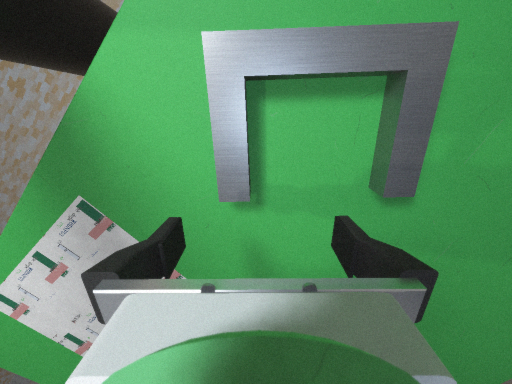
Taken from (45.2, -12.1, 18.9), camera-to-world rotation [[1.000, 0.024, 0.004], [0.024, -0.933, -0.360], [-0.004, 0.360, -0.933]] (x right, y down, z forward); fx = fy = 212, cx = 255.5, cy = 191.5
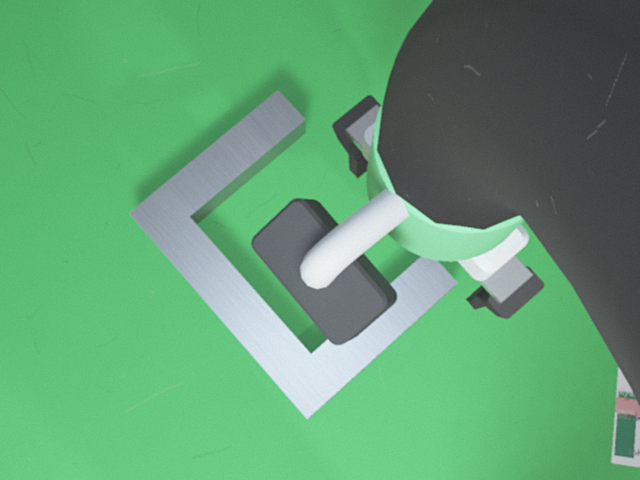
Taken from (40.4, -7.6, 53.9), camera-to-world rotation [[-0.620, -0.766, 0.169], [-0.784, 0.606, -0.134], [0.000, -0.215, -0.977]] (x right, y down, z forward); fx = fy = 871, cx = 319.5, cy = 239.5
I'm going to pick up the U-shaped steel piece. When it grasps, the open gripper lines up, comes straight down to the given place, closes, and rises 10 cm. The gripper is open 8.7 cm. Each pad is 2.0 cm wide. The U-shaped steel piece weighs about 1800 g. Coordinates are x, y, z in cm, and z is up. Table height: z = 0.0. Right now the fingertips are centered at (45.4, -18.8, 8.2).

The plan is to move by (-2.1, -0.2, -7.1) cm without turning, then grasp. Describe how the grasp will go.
It swings in the fingers, since they grip too far from its center of mass.

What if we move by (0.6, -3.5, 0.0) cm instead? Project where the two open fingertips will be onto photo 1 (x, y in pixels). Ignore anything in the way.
(199, 278) and (334, 278)

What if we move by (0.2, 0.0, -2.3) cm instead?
(197, 214) and (324, 213)

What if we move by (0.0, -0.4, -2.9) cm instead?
(197, 214) and (318, 213)

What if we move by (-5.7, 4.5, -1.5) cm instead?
(85, 147) and (236, 146)
